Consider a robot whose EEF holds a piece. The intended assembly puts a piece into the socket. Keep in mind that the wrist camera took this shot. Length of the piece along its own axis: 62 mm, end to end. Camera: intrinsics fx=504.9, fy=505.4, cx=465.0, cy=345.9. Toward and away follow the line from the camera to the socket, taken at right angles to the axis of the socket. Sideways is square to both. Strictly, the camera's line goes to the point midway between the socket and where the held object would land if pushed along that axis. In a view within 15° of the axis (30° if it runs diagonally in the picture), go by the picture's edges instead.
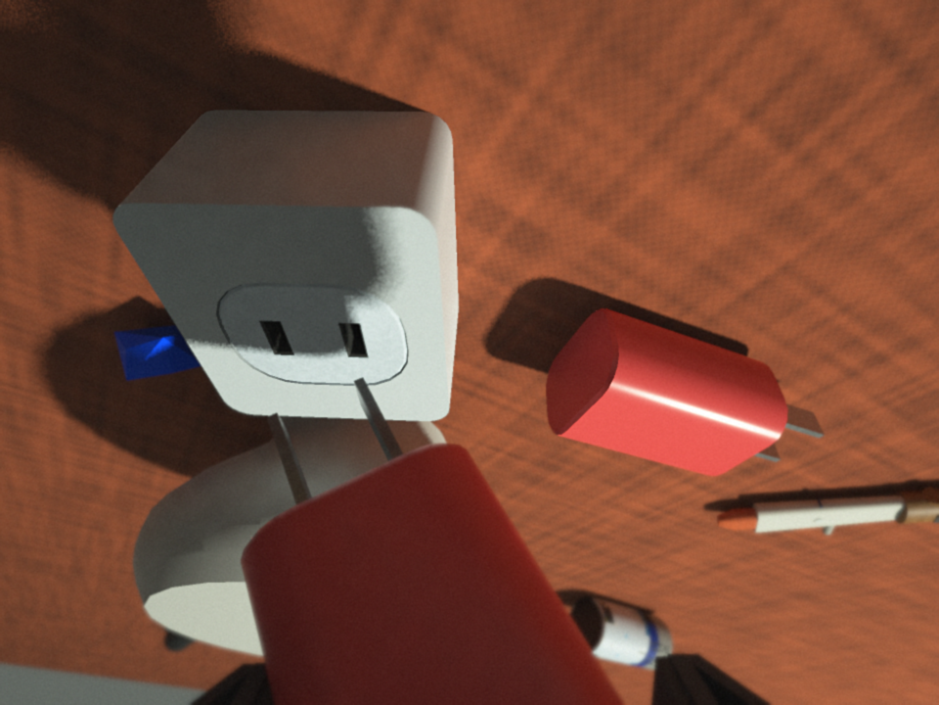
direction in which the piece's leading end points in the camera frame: [-0.48, -0.65, 0.58]
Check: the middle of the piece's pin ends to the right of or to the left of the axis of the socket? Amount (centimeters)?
right, 0.38 cm
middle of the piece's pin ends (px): x=320, y=407
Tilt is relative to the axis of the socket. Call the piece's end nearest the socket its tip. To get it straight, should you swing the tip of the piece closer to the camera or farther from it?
closer
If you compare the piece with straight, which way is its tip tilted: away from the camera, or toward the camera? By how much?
Away from the camera, 14 degrees
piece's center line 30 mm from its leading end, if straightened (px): x=252, y=636
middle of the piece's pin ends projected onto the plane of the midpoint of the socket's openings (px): x=339, y=343
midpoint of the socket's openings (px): x=315, y=339
